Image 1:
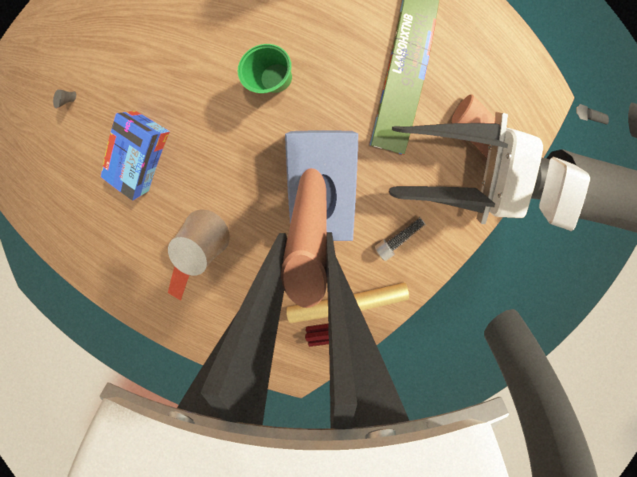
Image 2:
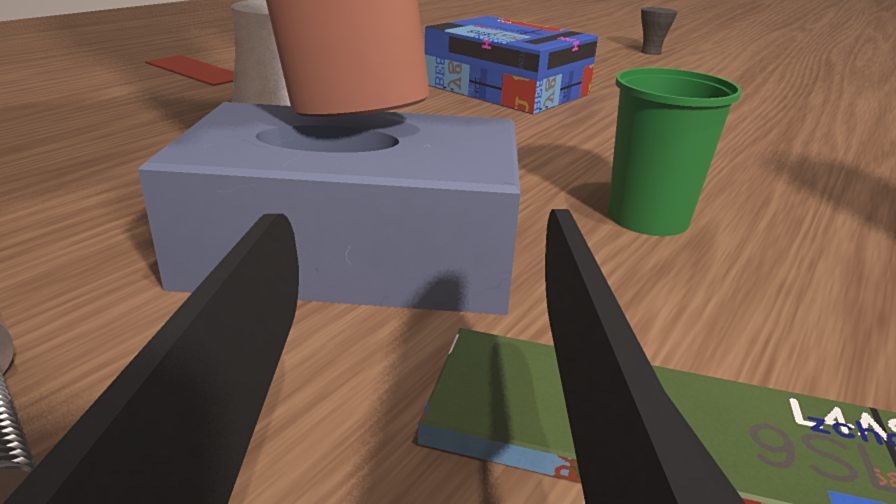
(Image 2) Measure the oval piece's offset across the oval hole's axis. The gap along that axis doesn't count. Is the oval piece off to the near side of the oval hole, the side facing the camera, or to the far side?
far

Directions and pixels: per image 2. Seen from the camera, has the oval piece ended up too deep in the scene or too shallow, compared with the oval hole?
Too deep

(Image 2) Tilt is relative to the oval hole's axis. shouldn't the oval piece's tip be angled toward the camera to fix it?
no

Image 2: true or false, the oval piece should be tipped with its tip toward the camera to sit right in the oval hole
false

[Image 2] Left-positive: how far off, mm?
-9 mm

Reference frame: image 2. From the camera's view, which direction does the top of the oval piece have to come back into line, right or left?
Right
